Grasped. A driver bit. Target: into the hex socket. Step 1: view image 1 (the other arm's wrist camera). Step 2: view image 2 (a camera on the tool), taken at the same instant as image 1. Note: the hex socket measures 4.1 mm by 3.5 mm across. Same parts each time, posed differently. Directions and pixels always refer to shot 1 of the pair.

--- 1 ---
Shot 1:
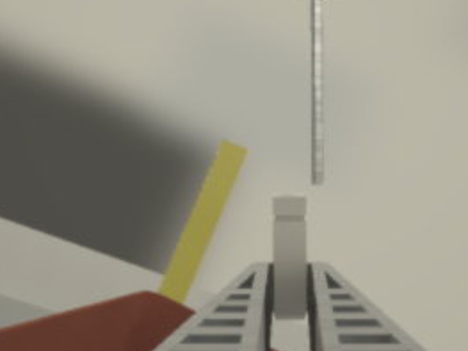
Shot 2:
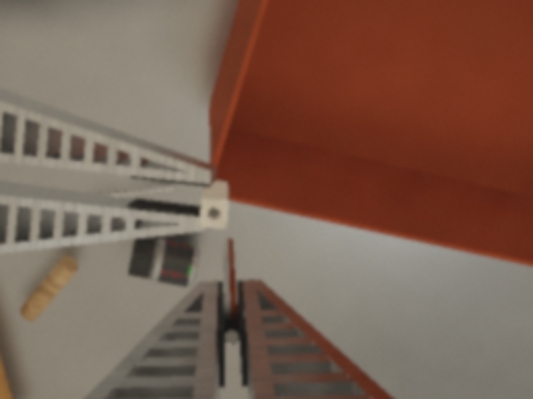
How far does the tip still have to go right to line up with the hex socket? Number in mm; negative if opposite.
-8

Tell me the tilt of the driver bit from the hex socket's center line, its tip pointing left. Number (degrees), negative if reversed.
0

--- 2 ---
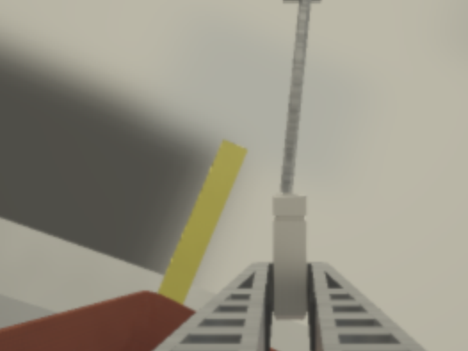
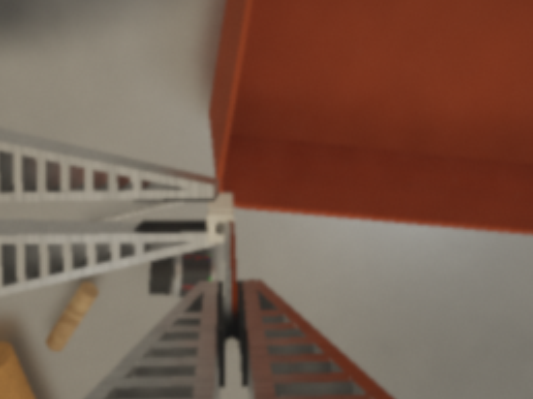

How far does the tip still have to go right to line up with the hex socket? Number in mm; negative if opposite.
1

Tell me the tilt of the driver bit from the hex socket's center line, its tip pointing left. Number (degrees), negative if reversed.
6

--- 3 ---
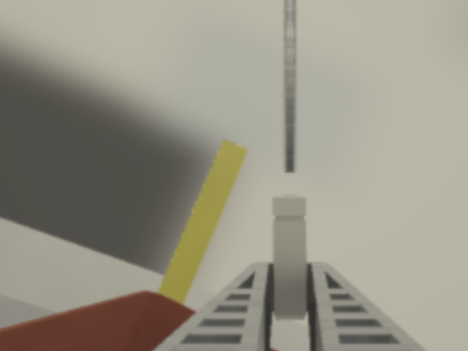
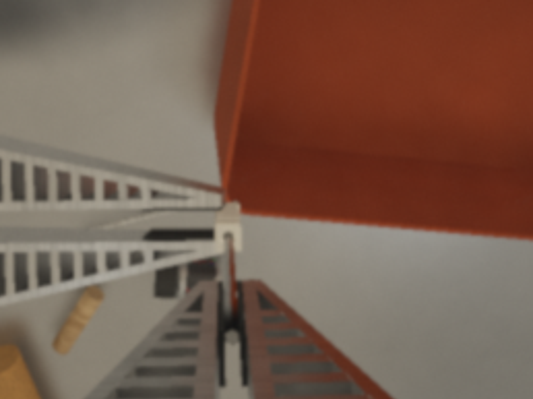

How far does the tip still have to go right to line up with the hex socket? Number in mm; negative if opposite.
0

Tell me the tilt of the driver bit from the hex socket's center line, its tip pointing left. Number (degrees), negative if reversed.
0
